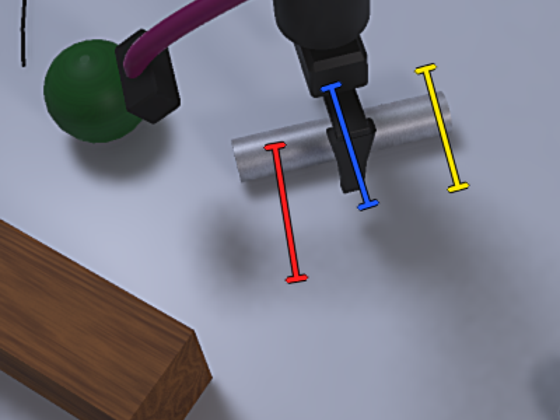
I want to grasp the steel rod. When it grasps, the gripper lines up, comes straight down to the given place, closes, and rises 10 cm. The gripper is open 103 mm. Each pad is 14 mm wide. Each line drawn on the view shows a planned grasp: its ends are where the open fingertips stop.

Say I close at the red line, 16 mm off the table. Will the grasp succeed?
No.
